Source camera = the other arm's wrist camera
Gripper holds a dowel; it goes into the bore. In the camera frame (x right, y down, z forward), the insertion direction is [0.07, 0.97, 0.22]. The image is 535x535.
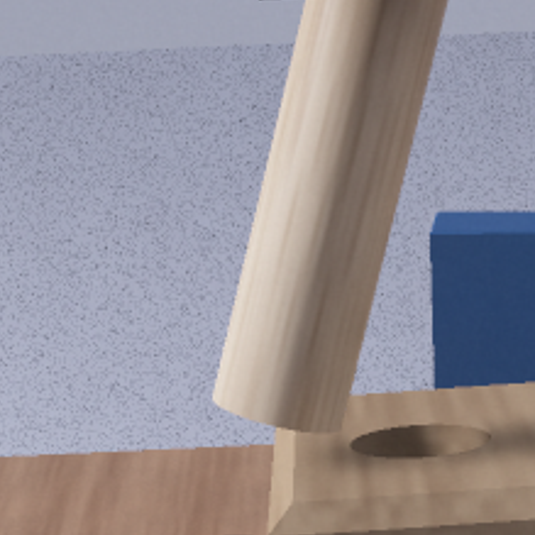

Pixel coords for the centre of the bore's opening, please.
(420, 440)
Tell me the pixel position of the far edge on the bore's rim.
(416, 425)
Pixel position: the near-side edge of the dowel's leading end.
(275, 426)
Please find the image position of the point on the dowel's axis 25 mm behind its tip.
(361, 64)
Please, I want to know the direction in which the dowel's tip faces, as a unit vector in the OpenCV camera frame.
[-0.24, 0.95, 0.21]
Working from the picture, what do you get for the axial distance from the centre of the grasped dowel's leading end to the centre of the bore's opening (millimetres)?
3 mm
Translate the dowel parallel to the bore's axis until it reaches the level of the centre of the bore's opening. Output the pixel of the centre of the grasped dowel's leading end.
(280, 460)
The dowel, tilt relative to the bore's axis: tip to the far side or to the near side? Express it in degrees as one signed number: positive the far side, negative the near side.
0
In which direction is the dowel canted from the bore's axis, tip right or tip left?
Left
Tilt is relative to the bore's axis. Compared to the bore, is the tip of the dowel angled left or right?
Left.
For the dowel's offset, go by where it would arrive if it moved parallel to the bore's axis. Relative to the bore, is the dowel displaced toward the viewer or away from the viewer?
Toward the viewer
